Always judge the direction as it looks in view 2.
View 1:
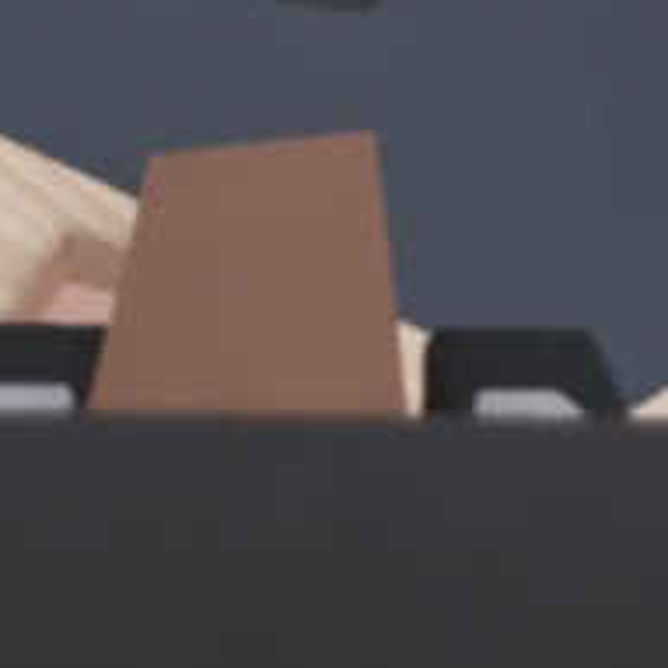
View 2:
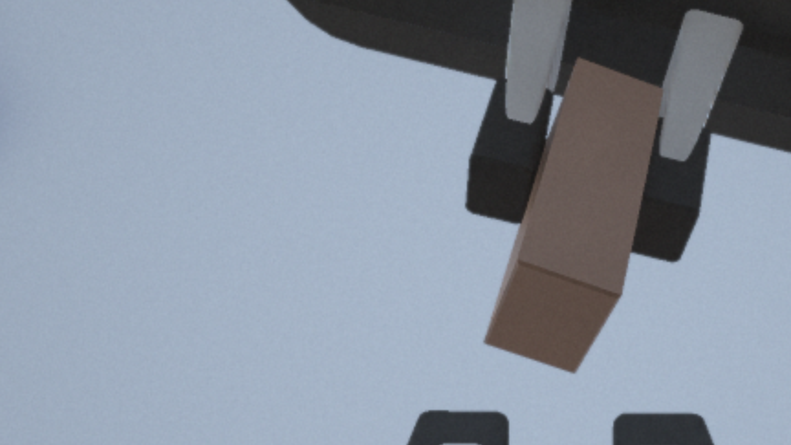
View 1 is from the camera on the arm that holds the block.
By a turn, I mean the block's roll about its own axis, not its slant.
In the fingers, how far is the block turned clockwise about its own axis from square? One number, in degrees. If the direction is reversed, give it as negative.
+7
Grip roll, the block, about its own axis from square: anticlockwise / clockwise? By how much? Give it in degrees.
7 degrees clockwise
